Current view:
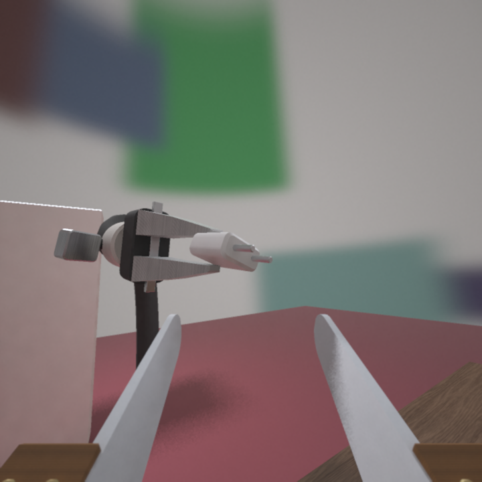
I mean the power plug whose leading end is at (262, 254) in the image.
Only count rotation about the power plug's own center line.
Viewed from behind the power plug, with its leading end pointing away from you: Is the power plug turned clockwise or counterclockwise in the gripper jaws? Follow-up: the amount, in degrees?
counterclockwise, 18°
